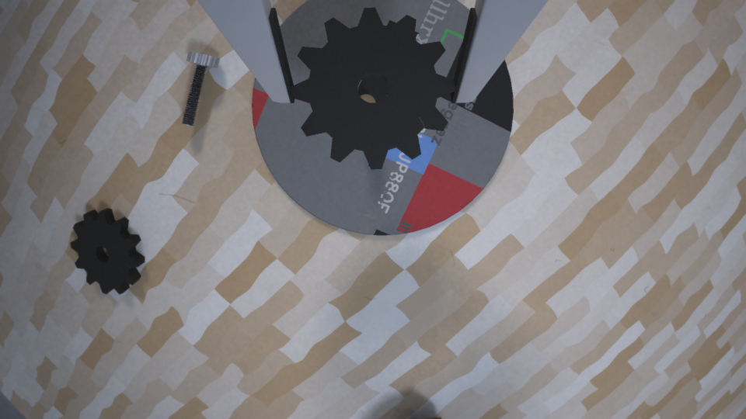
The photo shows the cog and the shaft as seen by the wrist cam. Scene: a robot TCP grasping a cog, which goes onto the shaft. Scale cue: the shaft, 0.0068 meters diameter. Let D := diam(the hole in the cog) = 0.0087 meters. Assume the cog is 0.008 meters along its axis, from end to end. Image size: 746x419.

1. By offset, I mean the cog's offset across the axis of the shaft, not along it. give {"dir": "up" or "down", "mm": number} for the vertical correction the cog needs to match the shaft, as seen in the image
{"dir": "down", "mm": 4}

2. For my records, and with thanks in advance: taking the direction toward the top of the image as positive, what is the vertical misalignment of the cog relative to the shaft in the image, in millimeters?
+4 mm

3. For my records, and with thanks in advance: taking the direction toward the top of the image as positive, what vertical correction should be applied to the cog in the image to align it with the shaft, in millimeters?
-4 mm

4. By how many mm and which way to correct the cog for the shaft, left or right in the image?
2 mm left

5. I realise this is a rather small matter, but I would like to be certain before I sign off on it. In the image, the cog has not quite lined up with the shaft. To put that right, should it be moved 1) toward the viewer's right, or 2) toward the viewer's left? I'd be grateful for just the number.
2
